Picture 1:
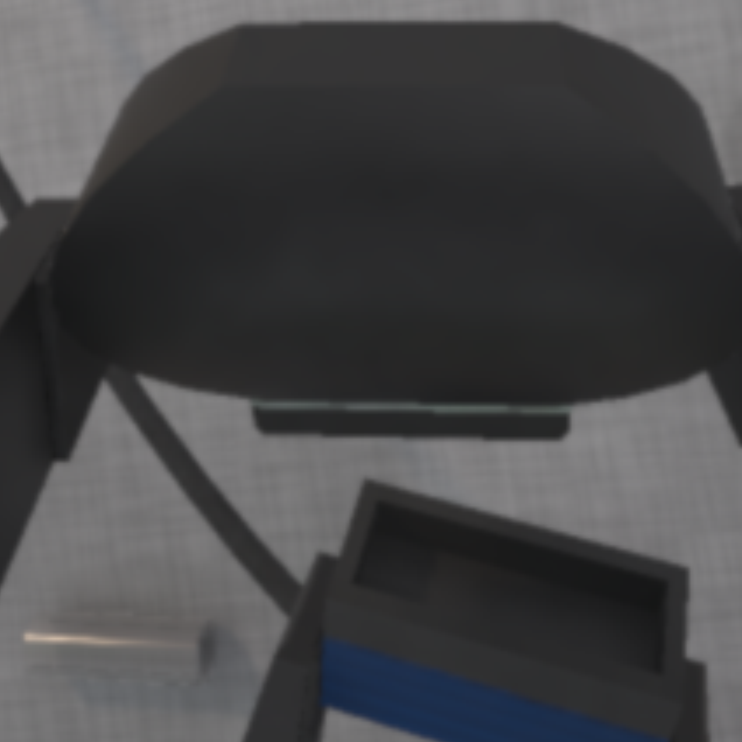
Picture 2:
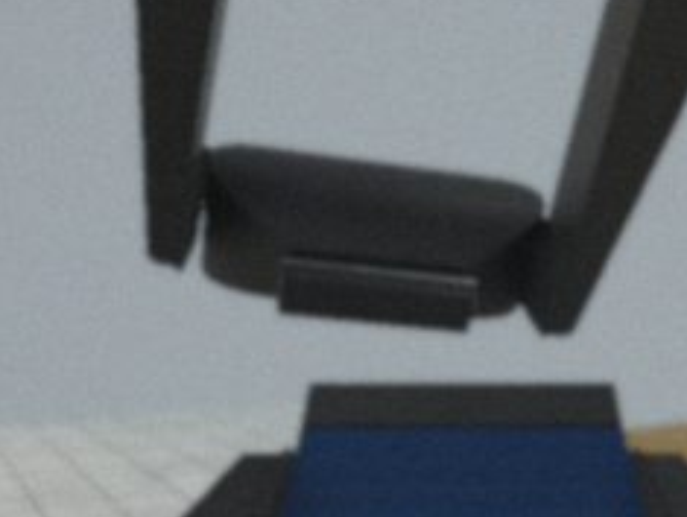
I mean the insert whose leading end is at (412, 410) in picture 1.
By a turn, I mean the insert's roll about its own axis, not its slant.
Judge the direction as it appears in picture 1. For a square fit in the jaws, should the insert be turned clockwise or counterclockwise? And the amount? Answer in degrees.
4 deg counterclockwise
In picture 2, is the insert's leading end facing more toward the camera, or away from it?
toward
